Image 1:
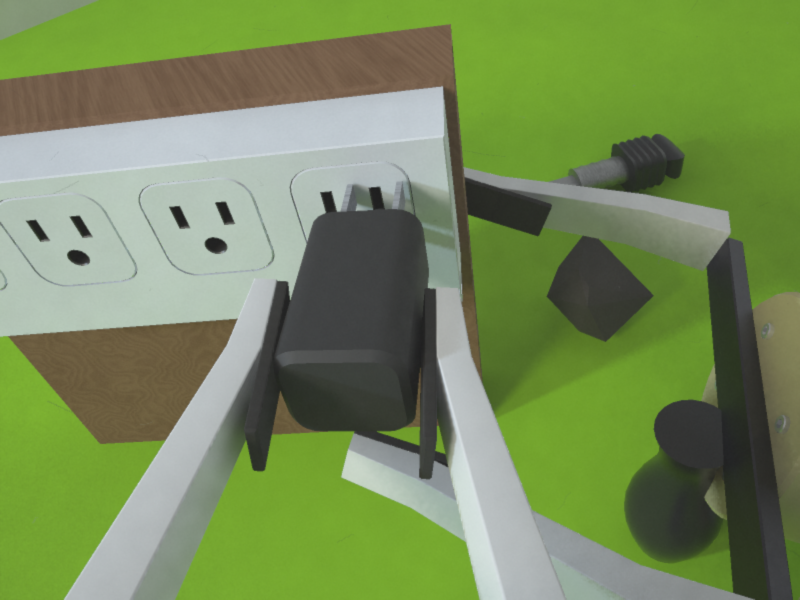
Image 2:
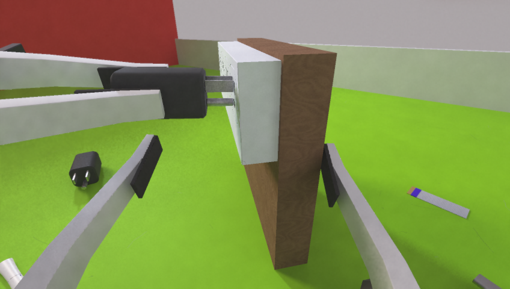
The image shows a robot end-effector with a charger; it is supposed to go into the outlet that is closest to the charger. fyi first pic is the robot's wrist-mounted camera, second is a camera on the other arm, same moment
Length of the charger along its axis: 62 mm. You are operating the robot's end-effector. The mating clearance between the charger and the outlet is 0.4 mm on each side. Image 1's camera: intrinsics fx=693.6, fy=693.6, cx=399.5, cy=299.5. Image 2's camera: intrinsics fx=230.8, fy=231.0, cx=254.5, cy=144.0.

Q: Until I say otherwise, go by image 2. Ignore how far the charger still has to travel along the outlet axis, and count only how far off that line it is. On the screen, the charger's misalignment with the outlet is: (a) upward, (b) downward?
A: (a) upward

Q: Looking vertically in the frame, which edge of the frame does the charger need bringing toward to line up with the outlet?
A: The bottom edge

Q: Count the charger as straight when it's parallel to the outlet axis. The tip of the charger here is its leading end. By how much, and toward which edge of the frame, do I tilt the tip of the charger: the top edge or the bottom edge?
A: 3° toward the top edge

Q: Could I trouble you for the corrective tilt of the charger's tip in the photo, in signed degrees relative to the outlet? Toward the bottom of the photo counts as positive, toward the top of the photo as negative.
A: -3°

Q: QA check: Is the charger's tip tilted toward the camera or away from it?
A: The tip is tilted 3° toward the camera.

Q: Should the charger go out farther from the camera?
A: Yes

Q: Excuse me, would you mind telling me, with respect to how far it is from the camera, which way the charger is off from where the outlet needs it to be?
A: Too near the camera

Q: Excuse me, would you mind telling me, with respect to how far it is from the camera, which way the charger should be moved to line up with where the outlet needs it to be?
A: Farther from the camera
